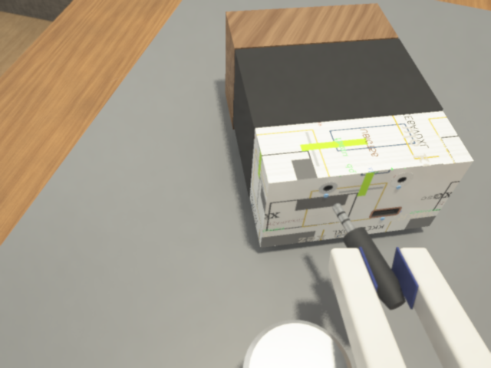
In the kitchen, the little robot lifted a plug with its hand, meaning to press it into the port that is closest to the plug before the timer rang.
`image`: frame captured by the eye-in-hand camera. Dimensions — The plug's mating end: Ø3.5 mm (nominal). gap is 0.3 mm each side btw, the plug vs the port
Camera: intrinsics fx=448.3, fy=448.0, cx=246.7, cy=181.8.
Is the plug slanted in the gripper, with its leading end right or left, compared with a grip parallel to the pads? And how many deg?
20° left

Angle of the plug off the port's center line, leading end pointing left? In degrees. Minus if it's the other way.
+11

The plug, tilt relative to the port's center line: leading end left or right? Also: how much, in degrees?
11° left
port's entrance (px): (328, 188)
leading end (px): (335, 205)
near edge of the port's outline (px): (327, 185)
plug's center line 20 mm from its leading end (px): (362, 248)
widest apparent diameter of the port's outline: 10 px
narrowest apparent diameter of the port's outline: 6 px
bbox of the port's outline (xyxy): [323, 184, 333, 191]
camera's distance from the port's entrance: 18.1 cm
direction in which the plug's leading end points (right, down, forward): [-0.36, -0.74, 0.57]
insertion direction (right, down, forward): [-0.17, -0.78, 0.60]
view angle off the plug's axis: 63°
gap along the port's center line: 8.7 mm
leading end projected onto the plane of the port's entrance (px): (329, 187)
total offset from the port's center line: 0.6 mm
